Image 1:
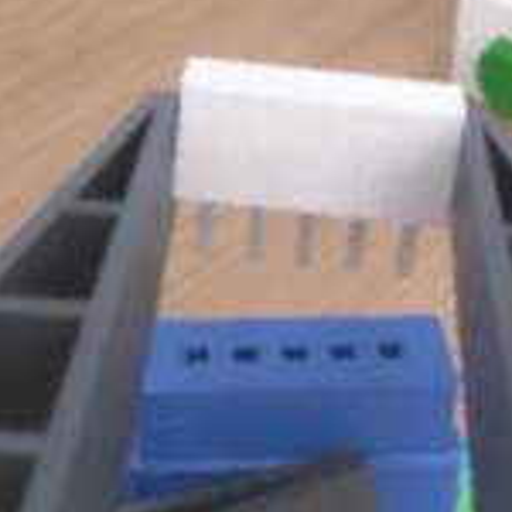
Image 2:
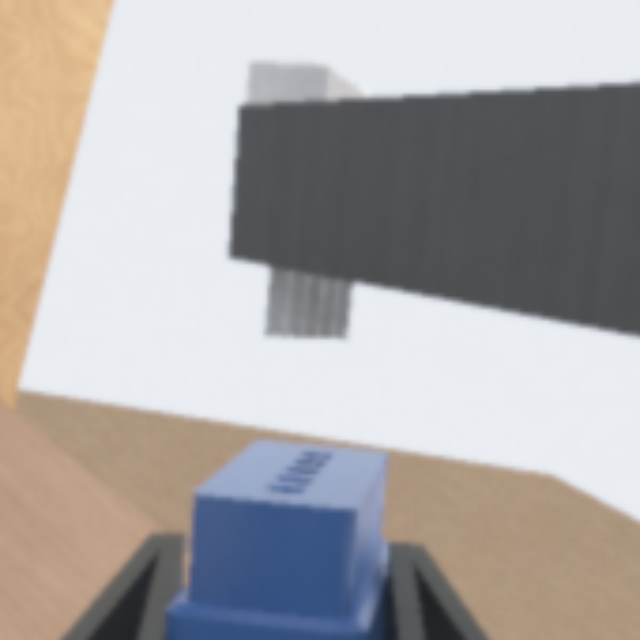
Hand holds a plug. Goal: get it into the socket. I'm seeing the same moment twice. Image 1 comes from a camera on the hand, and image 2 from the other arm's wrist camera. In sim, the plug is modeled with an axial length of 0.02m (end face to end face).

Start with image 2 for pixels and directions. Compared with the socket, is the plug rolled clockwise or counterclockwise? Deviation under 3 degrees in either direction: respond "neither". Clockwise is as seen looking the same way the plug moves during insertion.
Clockwise
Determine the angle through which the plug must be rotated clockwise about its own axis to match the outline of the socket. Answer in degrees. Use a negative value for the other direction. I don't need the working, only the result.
-8
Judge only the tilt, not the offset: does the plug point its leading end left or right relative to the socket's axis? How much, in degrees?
Left, 1 degree
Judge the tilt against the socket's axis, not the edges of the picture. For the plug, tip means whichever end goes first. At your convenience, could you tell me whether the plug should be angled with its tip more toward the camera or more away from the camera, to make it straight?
Away
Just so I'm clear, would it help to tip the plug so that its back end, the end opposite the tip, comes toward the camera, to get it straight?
Yes
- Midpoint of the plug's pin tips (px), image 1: (302, 261)
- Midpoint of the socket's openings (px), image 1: (294, 351)
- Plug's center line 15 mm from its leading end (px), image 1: (318, 130)
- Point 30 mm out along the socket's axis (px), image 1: (308, 93)
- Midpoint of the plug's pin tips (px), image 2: (309, 338)
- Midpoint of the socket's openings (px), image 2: (301, 470)
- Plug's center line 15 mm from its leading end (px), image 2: (326, 152)
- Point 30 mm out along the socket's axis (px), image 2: (330, 99)
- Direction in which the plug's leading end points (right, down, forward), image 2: [-0.09, 0.98, 0.16]
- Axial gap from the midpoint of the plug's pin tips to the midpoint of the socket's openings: 11.0 mm
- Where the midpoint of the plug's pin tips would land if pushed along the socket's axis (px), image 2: (298, 469)
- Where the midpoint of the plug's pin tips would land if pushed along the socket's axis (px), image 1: (298, 349)
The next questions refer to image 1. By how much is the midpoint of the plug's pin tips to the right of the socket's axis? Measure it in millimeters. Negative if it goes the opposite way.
+0.3
